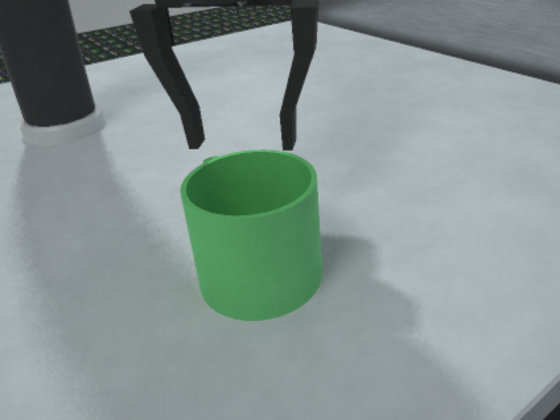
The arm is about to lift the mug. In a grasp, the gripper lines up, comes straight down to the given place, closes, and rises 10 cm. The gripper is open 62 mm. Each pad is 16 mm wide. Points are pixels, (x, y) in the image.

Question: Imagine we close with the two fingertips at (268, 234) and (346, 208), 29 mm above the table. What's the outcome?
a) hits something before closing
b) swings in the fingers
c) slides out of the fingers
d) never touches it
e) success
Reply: e
